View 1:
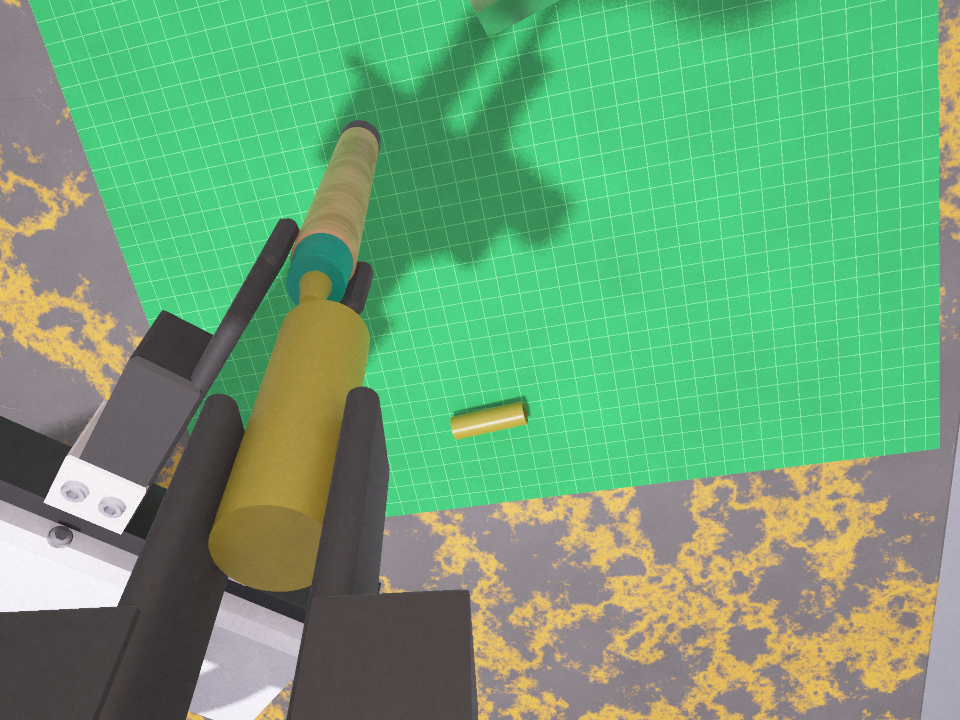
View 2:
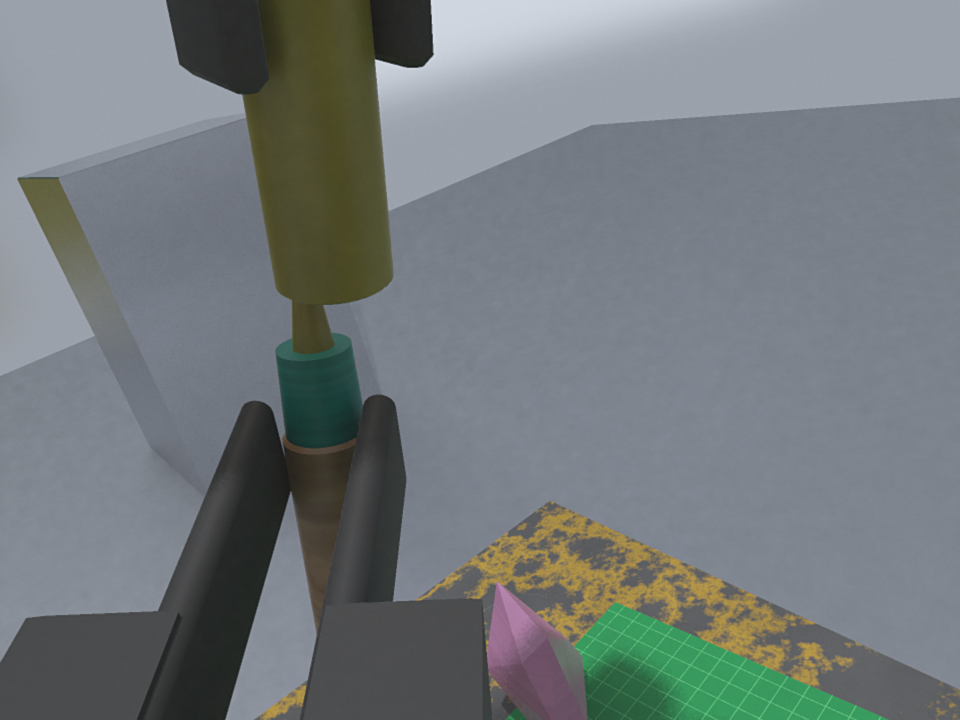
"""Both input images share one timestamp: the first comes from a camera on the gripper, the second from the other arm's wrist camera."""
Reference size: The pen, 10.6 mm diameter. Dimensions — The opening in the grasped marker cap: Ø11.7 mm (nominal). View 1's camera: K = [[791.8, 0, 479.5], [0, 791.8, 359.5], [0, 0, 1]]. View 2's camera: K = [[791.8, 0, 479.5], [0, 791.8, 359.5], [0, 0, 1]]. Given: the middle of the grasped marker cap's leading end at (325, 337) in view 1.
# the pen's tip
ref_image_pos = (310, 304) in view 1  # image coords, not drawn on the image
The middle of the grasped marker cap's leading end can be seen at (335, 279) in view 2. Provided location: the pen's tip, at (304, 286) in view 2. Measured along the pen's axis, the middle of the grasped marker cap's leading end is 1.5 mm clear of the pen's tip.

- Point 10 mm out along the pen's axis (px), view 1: (301, 331)
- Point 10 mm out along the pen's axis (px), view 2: (292, 205)
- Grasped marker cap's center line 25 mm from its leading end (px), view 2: (306, 56)
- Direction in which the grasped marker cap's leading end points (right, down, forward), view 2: [0.03, 0.86, 0.51]
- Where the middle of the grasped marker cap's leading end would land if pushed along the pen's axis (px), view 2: (336, 292)
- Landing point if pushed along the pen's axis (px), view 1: (326, 333)
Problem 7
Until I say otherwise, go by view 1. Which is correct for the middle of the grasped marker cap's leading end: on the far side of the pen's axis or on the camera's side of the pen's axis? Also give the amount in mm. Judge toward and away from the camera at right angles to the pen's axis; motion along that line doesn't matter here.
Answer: Far side, 4.1 mm
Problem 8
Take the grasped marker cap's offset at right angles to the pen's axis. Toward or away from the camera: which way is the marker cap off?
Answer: Away from the camera
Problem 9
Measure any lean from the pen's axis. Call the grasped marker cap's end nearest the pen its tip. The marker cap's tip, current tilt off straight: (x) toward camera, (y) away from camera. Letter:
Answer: x
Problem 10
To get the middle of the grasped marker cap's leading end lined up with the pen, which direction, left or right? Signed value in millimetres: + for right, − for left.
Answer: -3.6
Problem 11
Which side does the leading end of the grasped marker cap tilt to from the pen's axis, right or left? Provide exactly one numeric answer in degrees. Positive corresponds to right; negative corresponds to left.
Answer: 0
